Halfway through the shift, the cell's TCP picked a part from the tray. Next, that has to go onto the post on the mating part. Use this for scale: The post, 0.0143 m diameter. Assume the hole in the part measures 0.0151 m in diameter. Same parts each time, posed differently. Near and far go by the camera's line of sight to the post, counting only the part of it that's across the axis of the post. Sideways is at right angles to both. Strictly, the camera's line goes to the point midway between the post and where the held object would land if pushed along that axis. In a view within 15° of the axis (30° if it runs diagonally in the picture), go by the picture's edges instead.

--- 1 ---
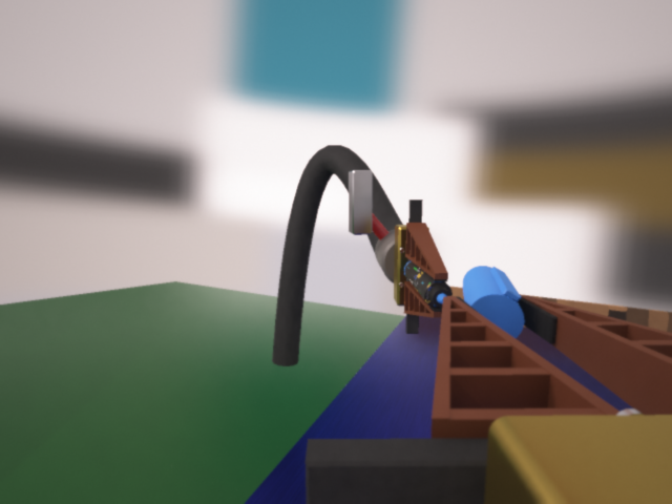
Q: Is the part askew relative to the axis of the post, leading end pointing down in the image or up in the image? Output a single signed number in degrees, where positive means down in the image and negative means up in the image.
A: 0

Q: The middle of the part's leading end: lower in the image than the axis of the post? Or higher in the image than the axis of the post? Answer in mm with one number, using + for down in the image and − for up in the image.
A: -28

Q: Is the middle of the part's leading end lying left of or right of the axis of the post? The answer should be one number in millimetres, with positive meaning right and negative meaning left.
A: 0

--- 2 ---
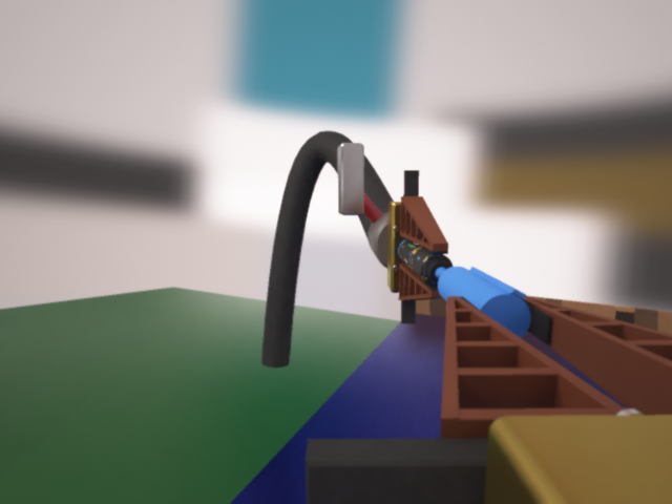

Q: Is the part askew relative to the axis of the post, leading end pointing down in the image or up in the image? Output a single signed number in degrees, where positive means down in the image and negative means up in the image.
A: 0

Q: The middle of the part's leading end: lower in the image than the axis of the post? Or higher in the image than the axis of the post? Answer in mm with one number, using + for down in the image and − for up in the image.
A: 0

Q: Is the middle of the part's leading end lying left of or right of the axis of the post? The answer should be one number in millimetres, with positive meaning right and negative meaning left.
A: 0

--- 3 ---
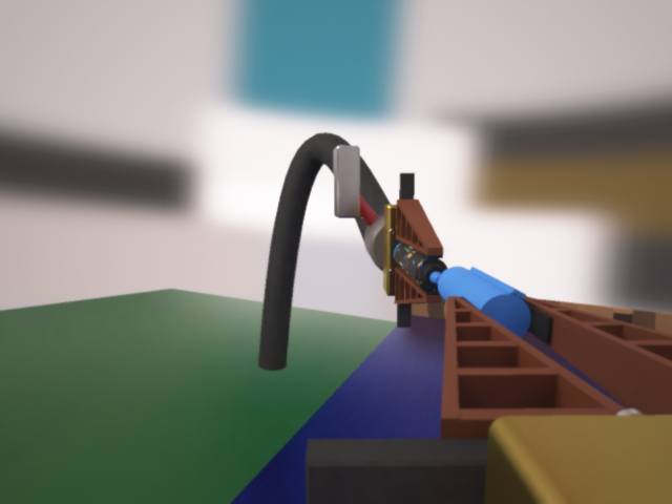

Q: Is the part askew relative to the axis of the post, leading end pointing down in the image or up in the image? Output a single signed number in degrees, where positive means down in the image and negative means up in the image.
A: 0

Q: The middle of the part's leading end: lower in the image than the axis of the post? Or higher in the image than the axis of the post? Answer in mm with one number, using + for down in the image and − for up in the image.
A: -2

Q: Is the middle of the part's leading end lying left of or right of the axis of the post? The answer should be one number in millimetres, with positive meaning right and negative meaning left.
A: 4

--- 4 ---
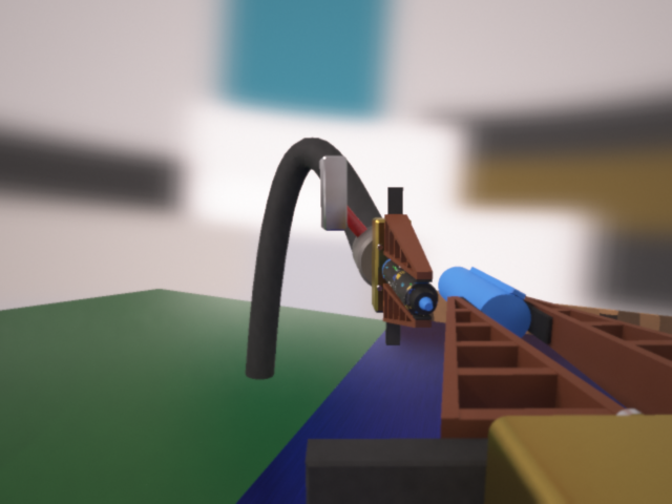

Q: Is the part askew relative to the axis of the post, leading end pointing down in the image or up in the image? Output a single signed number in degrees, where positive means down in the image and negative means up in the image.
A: 0

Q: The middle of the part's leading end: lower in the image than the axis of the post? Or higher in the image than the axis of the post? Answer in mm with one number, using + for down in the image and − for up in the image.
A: -14

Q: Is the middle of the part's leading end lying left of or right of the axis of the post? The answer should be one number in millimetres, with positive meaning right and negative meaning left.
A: 11

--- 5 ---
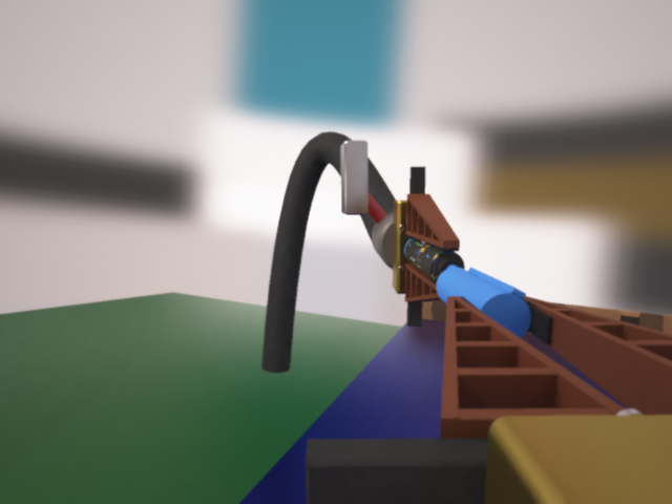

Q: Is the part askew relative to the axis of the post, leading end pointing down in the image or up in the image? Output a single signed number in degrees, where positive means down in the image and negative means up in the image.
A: 0

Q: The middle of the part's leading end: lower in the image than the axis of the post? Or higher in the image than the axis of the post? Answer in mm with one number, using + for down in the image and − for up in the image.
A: 4

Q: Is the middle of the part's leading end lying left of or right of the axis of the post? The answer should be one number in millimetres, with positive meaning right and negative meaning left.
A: -4

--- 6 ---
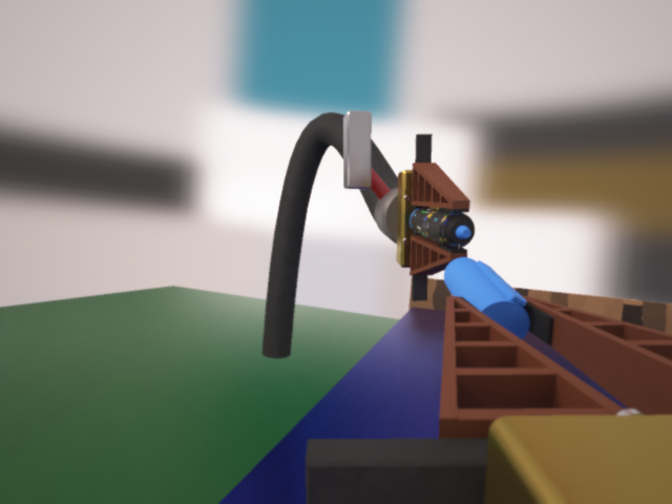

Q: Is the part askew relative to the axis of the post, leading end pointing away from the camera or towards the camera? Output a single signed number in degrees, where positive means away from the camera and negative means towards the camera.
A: 0

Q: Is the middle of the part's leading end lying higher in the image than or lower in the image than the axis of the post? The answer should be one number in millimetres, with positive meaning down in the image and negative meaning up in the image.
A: 20
